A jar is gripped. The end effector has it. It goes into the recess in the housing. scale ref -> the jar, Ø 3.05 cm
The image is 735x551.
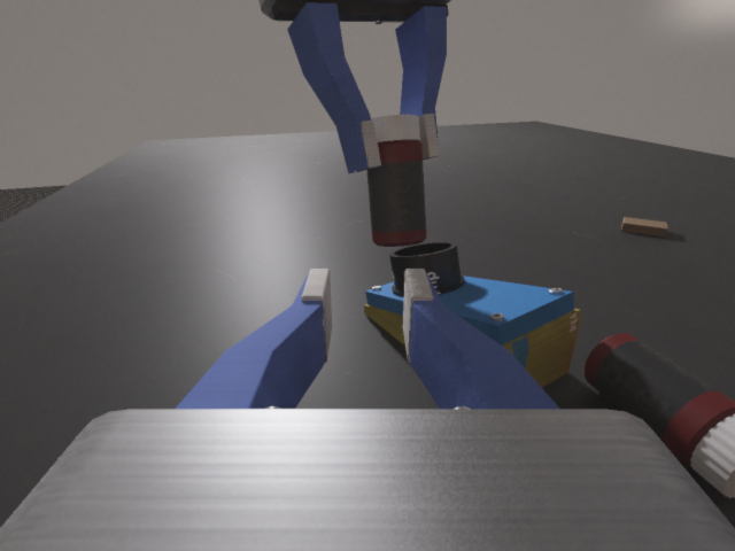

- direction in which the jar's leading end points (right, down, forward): [0.08, 0.97, 0.21]
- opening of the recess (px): (422, 249)
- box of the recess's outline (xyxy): [394, 242, 451, 256]
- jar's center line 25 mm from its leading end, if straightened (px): (392, 198)
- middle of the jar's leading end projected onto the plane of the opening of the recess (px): (401, 256)

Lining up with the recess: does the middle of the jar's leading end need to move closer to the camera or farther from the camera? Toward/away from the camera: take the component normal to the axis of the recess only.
farther

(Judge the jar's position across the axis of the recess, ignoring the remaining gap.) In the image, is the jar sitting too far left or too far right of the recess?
Left

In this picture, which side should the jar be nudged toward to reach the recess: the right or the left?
It should be nudged toward the right.

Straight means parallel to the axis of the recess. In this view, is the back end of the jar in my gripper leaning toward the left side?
No
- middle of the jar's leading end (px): (399, 242)
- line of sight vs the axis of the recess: 80 deg
